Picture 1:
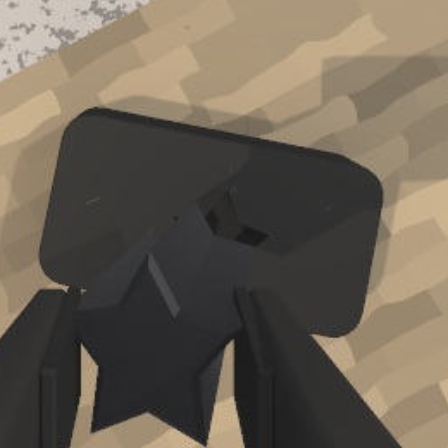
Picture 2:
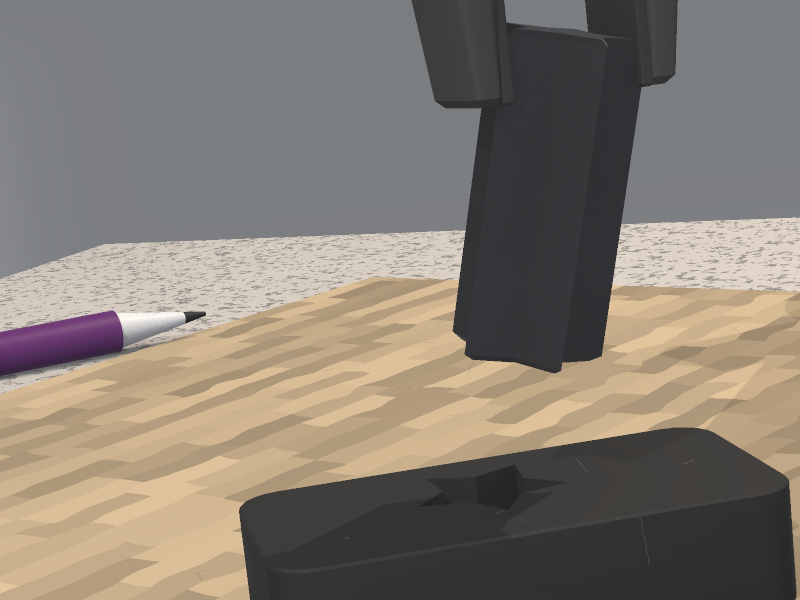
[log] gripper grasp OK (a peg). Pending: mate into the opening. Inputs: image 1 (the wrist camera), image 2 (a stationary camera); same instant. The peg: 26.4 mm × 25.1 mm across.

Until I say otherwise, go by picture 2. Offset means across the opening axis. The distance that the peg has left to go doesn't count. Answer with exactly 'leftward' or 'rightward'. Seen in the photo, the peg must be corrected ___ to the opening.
leftward
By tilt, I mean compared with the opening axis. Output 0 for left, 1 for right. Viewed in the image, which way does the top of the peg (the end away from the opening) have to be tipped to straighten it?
0
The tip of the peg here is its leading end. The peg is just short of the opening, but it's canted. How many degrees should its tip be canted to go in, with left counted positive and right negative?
-13°
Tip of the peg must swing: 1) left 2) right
2
